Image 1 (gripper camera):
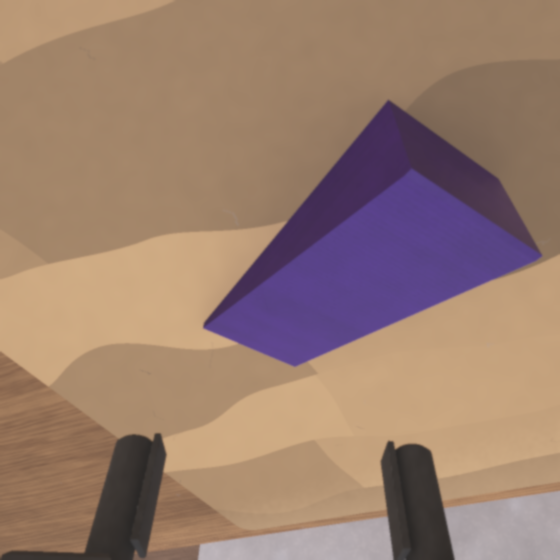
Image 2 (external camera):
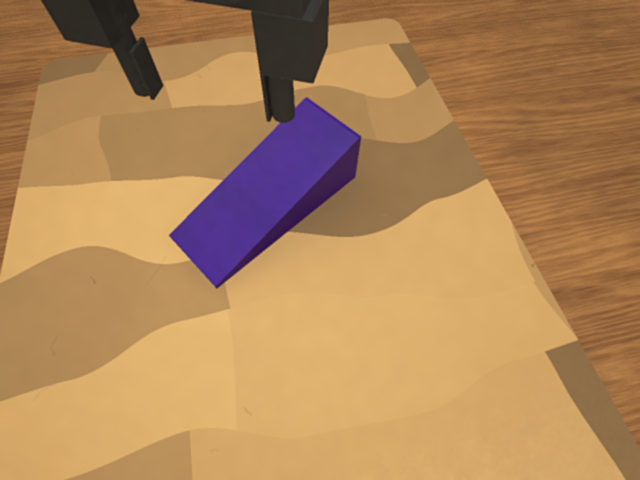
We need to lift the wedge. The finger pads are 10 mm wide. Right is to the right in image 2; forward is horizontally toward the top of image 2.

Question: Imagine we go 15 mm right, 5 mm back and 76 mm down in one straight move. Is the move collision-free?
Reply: No.
